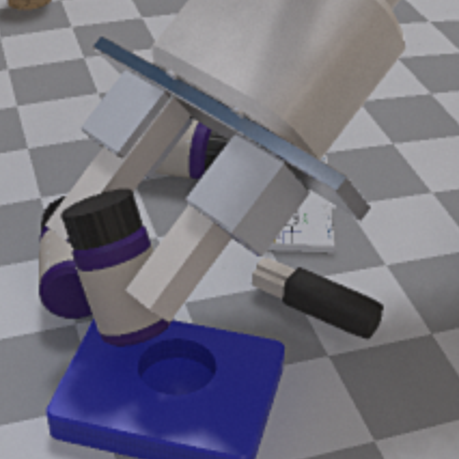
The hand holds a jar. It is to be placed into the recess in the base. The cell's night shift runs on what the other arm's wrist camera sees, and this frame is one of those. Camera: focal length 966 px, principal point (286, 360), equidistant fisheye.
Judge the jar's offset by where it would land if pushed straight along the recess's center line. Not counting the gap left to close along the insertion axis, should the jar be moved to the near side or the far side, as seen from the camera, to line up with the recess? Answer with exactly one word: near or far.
near
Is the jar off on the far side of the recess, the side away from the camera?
Yes
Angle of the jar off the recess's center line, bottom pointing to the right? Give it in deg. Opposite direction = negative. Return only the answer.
15.1
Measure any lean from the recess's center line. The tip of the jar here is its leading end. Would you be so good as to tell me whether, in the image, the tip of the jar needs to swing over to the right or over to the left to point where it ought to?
It needs to swing 15.1° over to the left.
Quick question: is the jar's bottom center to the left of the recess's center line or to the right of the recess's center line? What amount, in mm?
Left, 12.8 mm
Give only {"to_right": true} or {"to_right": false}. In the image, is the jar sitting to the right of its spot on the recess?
{"to_right": false}
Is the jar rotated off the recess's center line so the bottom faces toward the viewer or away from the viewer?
Toward
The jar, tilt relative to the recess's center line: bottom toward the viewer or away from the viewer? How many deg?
Toward, 21.7 deg
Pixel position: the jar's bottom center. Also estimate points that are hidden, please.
(139, 331)
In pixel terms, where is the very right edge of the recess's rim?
(216, 364)
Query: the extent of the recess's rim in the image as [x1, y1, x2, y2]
[137, 338, 216, 394]
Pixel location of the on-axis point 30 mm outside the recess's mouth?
(175, 302)
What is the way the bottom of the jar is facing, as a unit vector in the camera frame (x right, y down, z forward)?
[0.25, 0.87, 0.42]
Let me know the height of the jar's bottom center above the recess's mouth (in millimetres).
9.8 mm
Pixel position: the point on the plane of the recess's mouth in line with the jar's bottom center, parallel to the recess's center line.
(140, 350)
